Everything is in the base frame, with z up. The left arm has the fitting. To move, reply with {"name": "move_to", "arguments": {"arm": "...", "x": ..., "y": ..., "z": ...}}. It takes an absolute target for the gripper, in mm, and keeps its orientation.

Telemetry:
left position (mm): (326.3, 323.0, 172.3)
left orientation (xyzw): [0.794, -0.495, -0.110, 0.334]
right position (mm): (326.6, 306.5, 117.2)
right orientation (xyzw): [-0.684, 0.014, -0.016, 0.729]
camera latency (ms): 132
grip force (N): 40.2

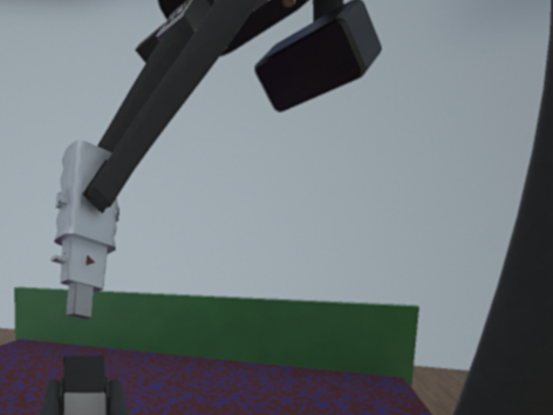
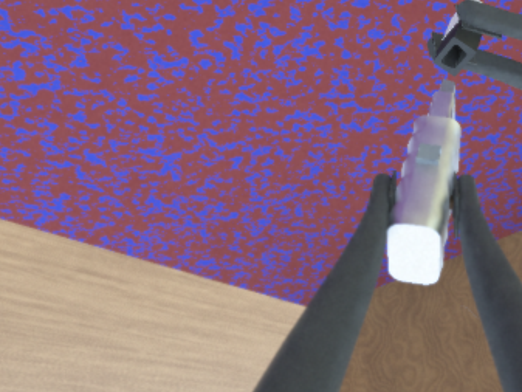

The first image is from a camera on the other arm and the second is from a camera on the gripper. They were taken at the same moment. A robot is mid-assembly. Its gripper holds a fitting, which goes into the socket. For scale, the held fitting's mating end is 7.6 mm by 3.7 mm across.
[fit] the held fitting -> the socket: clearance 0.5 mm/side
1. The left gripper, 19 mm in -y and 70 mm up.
{"name": "move_to", "arguments": {"arm": "left", "x": 326.3, "y": 304.0, "z": 242.3}}
